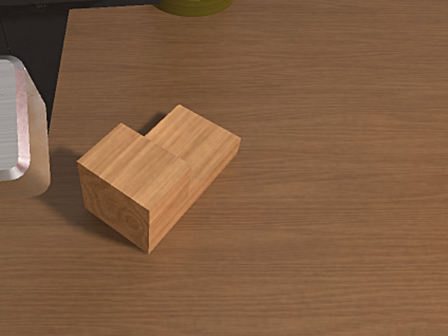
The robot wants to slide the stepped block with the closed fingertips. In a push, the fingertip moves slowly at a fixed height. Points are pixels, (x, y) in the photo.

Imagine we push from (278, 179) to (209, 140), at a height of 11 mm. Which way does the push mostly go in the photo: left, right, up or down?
left

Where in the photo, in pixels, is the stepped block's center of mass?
(152, 175)

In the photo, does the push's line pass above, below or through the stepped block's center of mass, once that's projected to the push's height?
Above it

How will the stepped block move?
It slides, and turns counterclockwise by about 20° (seen from above).
